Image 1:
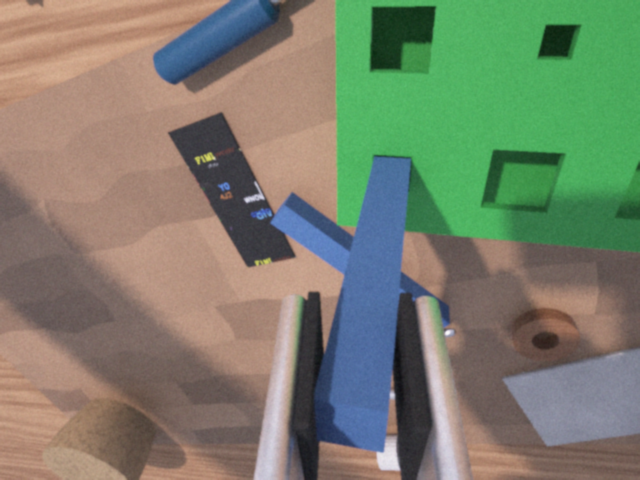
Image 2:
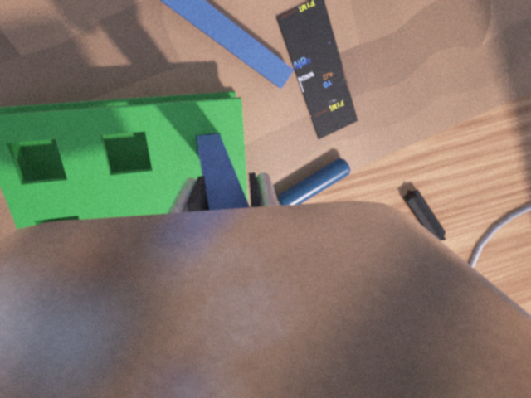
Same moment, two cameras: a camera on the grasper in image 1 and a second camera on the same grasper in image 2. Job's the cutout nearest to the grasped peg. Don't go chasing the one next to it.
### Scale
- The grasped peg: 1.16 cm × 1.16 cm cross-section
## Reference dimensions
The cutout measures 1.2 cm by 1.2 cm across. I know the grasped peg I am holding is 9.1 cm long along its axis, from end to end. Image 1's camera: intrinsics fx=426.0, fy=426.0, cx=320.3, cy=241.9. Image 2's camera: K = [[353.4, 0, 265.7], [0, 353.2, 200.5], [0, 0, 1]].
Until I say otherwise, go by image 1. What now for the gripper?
It's lined up and straight, so guide it straight in.
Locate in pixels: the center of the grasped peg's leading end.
x=391, y=174
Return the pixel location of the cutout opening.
x=391, y=173
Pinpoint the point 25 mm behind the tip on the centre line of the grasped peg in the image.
x=384, y=213
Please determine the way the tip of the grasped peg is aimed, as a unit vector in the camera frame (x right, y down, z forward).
[0.20, -0.57, 0.79]
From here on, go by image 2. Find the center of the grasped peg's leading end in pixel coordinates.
x=209, y=145
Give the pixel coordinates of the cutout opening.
x=209, y=145
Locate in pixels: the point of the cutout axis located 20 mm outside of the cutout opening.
x=212, y=158
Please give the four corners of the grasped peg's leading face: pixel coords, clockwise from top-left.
x=196, y=135, x=219, y=133, x=221, y=155, x=199, y=157
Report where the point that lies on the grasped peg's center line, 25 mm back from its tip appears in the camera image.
x=213, y=161
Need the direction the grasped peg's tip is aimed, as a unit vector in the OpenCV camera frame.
[-0.22, -0.42, 0.88]
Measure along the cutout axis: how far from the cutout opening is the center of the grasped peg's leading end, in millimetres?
0 mm
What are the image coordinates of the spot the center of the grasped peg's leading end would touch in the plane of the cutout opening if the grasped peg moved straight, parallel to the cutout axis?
x=209, y=145
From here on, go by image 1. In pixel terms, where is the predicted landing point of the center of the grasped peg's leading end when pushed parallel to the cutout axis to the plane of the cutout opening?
x=391, y=173
